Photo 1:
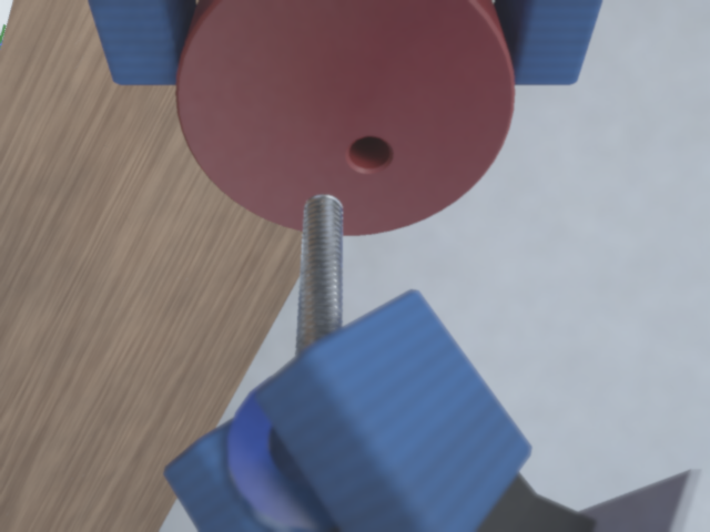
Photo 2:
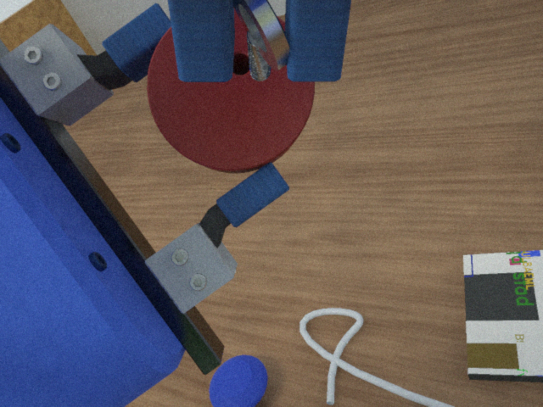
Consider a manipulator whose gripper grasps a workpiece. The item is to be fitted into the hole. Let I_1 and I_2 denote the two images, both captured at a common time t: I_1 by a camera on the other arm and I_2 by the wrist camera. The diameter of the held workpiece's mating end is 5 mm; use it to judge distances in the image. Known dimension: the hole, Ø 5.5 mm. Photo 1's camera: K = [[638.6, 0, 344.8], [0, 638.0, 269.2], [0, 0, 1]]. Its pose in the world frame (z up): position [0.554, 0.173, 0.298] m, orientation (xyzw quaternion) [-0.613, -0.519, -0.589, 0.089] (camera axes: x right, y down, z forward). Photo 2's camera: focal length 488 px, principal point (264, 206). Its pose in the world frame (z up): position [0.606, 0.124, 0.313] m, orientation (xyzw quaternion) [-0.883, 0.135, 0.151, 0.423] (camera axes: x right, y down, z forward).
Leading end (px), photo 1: (323, 207)
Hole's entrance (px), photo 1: (369, 155)
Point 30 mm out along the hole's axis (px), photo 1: (376, 342)
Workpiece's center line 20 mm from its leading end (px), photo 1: (319, 336)
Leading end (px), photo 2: (260, 71)
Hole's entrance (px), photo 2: (240, 63)
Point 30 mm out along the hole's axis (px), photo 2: (233, 23)
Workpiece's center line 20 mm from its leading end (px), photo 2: (260, 46)
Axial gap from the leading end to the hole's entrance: 0.0080 m
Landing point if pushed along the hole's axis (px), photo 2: (260, 78)
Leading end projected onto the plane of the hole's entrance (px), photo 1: (324, 166)

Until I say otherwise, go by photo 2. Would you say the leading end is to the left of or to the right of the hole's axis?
Right

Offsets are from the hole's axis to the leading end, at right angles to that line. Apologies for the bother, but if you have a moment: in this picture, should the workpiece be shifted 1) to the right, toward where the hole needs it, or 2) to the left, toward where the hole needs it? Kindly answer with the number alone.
2

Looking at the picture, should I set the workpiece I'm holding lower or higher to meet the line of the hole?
higher

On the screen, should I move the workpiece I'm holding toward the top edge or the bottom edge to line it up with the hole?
top
